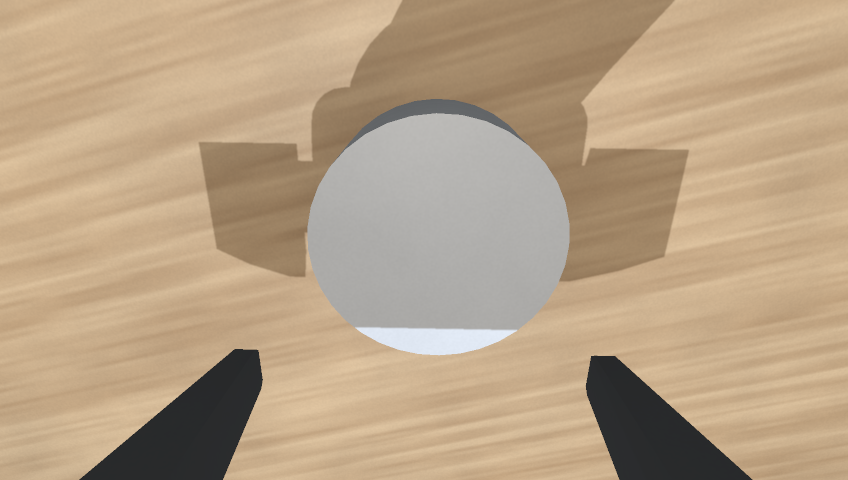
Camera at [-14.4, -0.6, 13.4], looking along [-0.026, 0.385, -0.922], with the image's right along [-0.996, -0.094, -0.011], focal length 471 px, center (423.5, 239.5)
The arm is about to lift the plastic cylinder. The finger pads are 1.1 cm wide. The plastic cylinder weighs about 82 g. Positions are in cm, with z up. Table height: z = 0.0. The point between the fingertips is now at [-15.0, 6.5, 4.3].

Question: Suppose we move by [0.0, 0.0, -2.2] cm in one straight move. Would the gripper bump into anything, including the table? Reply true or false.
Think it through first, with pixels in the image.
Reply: Path of the gripper's tip: [424, 368] to [425, 318]
Height above the table: 4.3 cm to 2.1 cm
Nothing is in the way.
Answer: false

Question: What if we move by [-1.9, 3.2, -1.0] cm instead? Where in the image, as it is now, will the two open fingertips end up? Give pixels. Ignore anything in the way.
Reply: [344, 441] and [618, 446]

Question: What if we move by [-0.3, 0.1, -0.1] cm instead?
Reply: [274, 367] and [597, 373]

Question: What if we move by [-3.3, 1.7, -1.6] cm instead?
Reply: [396, 387] and [669, 392]

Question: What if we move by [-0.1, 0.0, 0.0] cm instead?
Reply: [265, 365] and [592, 371]
